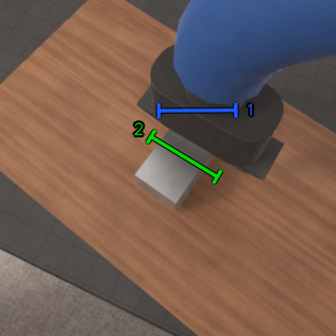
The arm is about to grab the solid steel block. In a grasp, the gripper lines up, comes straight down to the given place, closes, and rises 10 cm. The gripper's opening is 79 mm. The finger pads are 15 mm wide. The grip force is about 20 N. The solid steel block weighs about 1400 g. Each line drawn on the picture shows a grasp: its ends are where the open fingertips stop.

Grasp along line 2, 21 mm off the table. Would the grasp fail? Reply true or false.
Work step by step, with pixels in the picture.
Open fingertips: [151, 136] and [217, 176]
Way in: clear.
The fingers overlap it by 18 mm from their tips.
Width at the pads: 48 mm
Once gripped, the pads press on it head-on.
Weight: about 1400 g
Center of mass: [183, 155], 1 mm horizontally from the middle of where it's gripped
The pads can hold that.
Answer: false
